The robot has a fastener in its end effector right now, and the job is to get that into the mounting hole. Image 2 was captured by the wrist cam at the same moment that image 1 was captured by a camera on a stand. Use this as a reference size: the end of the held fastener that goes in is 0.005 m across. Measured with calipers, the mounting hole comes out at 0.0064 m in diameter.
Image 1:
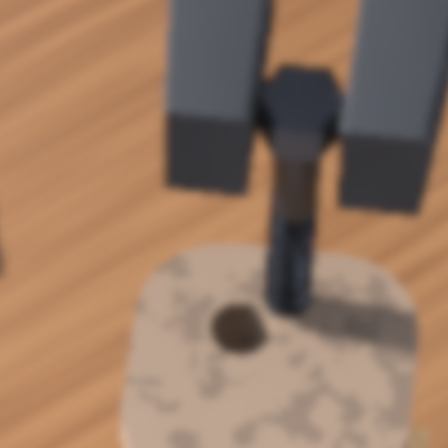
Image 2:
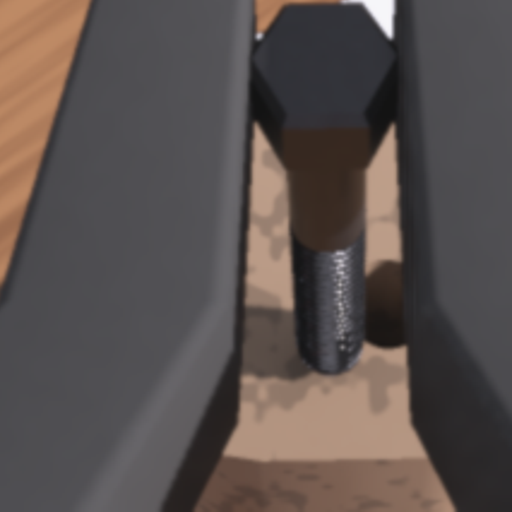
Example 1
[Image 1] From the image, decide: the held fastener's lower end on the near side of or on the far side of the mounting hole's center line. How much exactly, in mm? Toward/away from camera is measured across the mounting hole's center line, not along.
2.7 mm to the far side
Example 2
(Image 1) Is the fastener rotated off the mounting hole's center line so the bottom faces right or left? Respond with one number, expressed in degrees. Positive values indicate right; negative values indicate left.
-0.7
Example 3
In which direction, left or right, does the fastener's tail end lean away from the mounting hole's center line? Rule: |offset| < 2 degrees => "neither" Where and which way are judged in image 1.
neither
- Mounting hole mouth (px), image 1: (240, 328)
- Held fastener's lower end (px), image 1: (286, 300)
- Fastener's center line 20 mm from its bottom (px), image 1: (295, 183)
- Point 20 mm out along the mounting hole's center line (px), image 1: (244, 212)
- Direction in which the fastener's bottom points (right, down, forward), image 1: [0.00, 0.39, 0.92]
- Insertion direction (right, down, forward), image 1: [0.01, 0.39, 0.92]
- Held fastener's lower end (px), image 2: (330, 340)
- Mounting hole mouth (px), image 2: (387, 303)
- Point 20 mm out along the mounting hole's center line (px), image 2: (397, 155)
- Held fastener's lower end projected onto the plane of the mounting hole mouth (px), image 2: (330, 348)
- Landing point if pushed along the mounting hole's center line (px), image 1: (286, 307)
